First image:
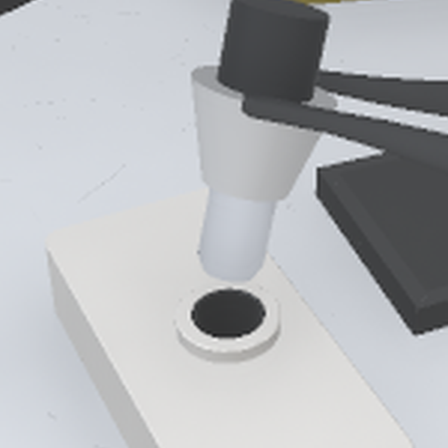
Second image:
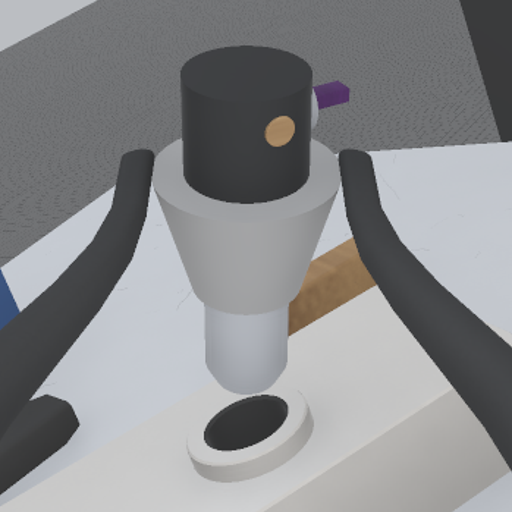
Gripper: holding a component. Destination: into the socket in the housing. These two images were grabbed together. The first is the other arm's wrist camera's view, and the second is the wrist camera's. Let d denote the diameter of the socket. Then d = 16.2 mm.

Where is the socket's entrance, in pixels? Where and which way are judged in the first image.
(228, 313)

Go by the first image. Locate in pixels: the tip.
(228, 271)

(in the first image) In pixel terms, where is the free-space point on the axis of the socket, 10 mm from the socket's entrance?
(227, 281)

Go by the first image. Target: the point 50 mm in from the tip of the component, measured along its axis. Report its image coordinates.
(269, 64)

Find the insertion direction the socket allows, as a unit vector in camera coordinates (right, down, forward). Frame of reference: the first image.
[-0.07, 0.78, 0.63]

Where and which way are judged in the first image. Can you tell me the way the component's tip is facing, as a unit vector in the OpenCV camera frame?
[-0.23, 0.92, 0.32]

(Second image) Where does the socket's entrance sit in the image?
(245, 422)

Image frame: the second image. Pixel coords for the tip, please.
(246, 373)

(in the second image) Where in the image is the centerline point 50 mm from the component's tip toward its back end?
(246, 143)

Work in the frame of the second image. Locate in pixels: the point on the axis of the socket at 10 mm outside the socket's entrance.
(228, 378)

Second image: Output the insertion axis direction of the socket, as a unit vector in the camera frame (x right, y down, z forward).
[0.33, 0.90, 0.28]

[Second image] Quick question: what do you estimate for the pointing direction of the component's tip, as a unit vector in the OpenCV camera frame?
[0.00, 0.88, 0.47]

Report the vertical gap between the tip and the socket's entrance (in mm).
9.9 mm

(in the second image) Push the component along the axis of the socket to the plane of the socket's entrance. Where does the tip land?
(263, 416)

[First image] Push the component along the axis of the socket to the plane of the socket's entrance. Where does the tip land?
(228, 303)

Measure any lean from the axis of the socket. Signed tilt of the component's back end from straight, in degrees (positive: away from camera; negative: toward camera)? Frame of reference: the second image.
-15°

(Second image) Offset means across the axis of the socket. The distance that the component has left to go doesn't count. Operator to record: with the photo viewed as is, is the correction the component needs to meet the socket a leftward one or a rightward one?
Leftward

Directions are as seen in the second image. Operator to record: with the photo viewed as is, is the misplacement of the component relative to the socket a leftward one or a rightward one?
Rightward

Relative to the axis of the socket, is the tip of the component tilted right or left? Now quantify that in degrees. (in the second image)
Left, 16°

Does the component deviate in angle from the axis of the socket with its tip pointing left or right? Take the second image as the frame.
Left

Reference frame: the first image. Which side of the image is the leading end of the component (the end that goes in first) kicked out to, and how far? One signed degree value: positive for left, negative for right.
12°

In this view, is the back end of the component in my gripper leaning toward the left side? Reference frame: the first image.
No
